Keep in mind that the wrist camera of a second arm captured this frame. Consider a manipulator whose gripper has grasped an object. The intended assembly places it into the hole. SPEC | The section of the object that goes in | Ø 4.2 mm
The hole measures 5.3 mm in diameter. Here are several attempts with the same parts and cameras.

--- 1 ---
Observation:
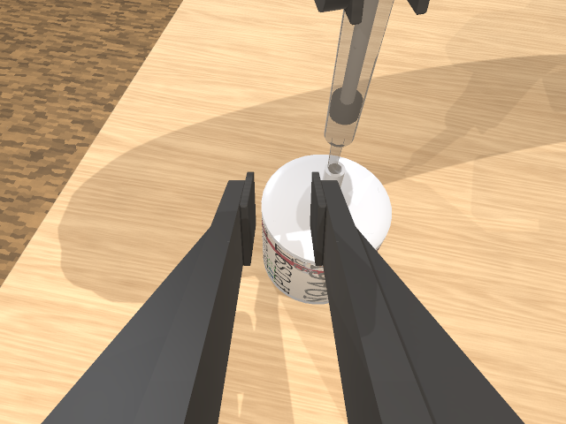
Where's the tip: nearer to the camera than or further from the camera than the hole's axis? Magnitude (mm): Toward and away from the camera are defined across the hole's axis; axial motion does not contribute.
1 mm nearer
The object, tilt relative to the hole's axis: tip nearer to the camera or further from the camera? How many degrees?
10° further
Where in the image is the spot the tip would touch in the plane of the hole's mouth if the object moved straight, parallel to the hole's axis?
(331, 169)

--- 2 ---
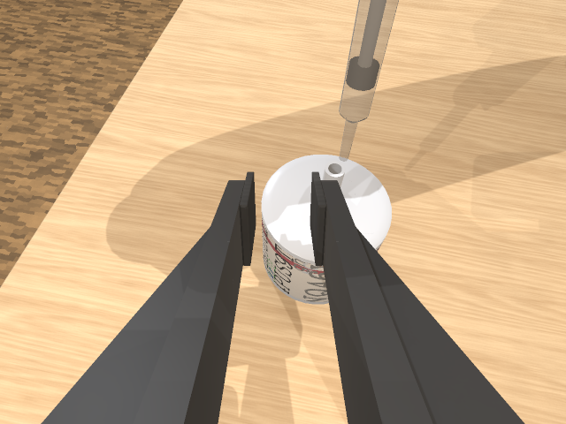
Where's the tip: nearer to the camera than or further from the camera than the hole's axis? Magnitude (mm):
2 mm further
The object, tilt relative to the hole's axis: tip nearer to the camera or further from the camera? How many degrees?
4° nearer
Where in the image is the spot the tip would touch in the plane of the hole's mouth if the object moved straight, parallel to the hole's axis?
(341, 165)

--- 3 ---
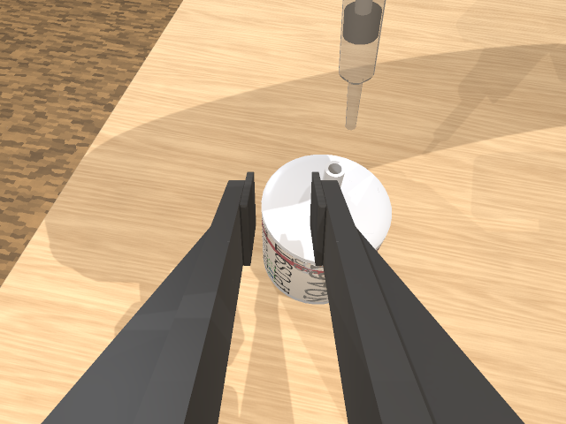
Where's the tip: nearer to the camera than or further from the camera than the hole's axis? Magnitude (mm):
0 mm
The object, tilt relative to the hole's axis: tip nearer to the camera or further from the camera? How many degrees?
2° further
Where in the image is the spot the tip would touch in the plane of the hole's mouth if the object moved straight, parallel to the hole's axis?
(339, 170)

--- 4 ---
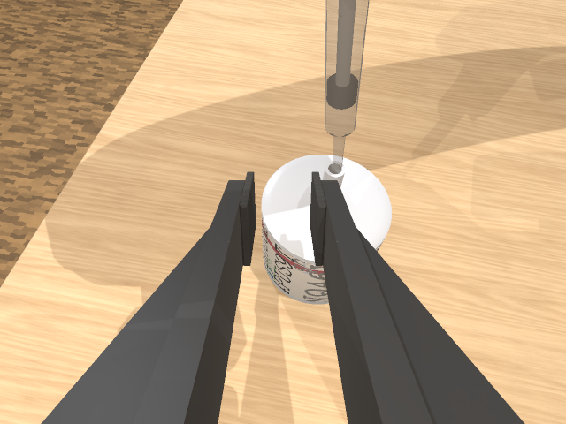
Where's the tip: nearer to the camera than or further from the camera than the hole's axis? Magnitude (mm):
1 mm nearer
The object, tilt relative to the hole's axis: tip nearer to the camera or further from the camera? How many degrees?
2° further
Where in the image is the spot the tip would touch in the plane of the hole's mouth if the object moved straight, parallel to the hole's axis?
(336, 171)
